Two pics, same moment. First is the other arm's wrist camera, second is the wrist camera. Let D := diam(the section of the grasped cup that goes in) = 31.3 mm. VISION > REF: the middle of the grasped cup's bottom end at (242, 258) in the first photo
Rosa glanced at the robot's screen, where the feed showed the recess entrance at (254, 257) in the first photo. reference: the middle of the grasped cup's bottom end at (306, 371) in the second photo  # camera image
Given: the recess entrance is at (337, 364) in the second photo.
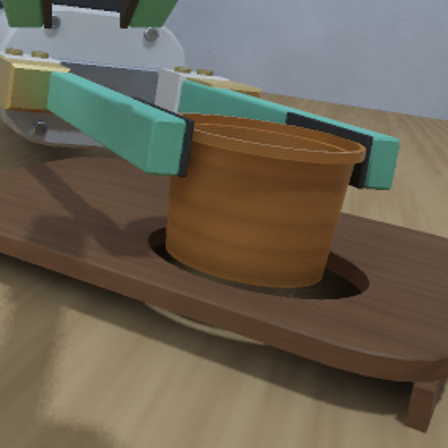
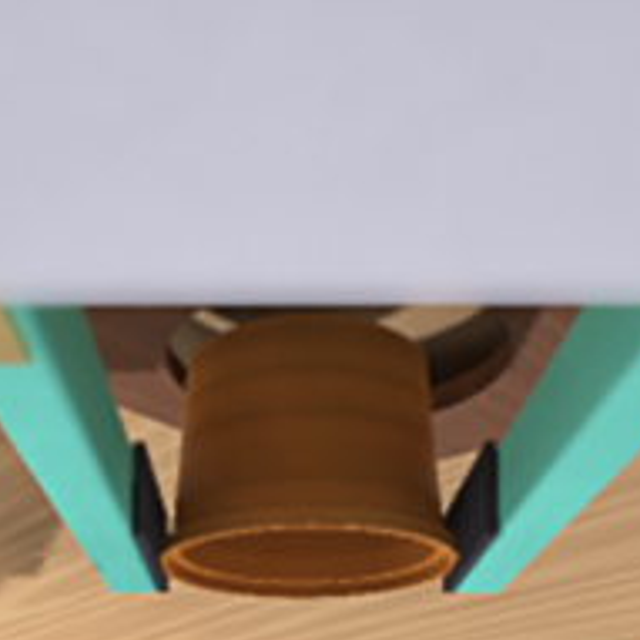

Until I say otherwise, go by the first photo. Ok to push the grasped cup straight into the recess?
Yes. It's lined up and straight, so guide it straight in.
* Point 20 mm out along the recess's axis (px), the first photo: (270, 162)
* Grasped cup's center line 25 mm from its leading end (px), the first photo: (262, 138)
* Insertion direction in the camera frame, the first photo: [-0.12, 0.98, 0.14]
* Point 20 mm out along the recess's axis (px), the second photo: (339, 513)
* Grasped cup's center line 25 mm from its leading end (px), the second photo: (307, 556)
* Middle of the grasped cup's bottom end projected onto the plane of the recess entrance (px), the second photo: (306, 370)
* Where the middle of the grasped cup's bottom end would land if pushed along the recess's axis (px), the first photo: (241, 259)
